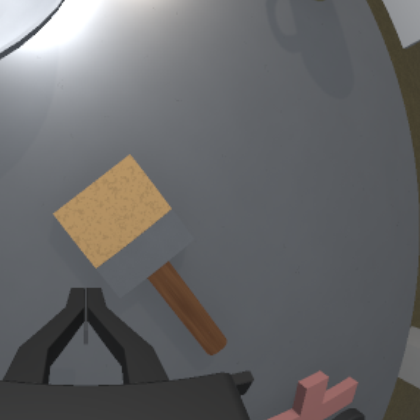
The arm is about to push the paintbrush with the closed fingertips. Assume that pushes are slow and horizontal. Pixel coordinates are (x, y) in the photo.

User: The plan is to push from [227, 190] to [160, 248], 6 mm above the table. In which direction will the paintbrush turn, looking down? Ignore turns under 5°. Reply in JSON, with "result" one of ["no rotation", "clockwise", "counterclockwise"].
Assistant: {"result": "no rotation"}
